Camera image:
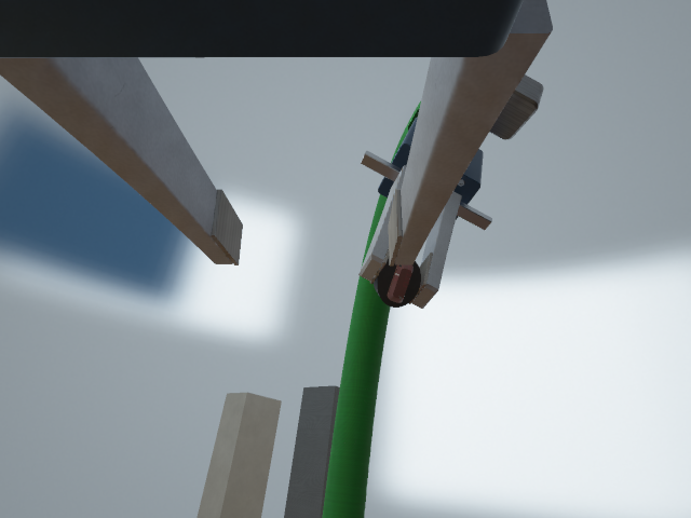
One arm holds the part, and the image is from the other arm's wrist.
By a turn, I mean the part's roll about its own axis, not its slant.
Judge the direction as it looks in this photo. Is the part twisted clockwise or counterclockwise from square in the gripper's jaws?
Counterclockwise
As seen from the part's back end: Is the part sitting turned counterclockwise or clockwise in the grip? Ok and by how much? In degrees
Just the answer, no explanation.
Clockwise, 9°
